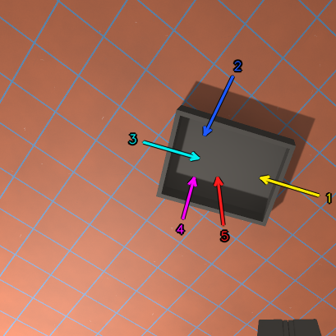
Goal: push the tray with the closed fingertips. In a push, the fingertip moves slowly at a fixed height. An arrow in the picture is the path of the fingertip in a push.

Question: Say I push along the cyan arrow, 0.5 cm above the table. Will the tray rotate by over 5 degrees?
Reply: No.
